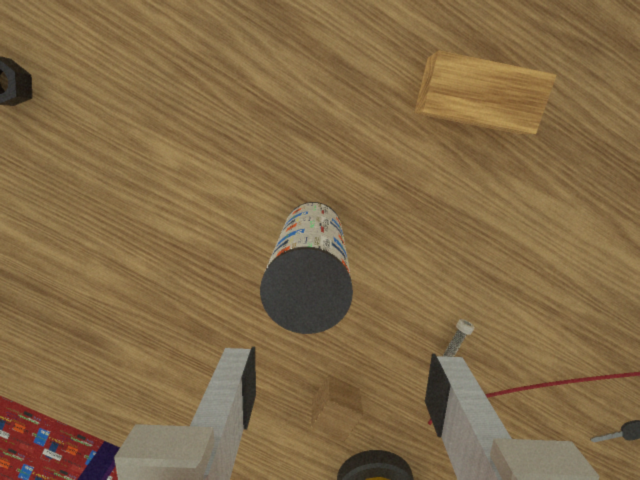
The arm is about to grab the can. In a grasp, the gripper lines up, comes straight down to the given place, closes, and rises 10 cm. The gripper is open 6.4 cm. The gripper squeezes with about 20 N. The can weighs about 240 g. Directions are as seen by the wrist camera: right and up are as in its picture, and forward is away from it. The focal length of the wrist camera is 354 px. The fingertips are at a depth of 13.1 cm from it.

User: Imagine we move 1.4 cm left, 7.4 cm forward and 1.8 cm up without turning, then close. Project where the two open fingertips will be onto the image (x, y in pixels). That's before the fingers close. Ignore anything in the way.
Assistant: (254, 292) and (364, 296)

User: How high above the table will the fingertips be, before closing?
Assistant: 13.1 cm

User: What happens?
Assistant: It's held firmly, and lifts cleanly.
